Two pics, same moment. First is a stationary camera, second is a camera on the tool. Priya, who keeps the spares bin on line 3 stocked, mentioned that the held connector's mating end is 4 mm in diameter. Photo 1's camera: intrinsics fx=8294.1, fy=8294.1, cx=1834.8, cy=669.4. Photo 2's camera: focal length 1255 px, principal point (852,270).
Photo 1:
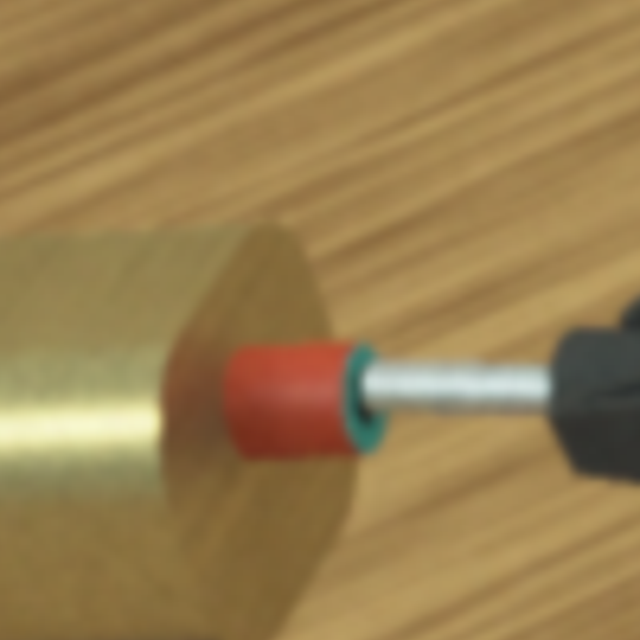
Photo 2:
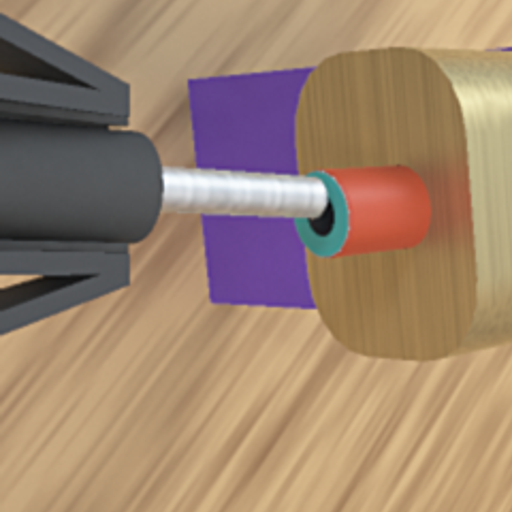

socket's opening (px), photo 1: (365,398)
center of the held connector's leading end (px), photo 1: (369,387)
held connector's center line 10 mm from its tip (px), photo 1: (484,389)
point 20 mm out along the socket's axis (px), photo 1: (606,386)
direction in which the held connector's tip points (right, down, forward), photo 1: [-0.94, -0.03, 0.34]
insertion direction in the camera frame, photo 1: [-0.97, 0.04, 0.25]
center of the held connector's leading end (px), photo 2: (318,197)
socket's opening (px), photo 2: (321,214)
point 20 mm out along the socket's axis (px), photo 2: (117,232)
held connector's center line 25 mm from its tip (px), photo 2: (44,182)
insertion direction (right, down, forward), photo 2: [0.52, -0.12, 0.85]
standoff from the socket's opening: 1.5 mm
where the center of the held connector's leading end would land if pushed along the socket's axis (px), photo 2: (332,196)
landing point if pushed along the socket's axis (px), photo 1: (351,388)
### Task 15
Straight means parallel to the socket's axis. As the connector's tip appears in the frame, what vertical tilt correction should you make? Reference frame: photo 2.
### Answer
Tip tilted up
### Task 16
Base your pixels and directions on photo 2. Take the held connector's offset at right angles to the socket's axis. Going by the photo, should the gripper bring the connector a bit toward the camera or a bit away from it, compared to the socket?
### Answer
A bit away from the camera, 2.1 mm.
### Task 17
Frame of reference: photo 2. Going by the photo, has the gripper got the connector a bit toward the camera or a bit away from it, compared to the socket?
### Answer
A bit toward the camera, 2.1 mm.
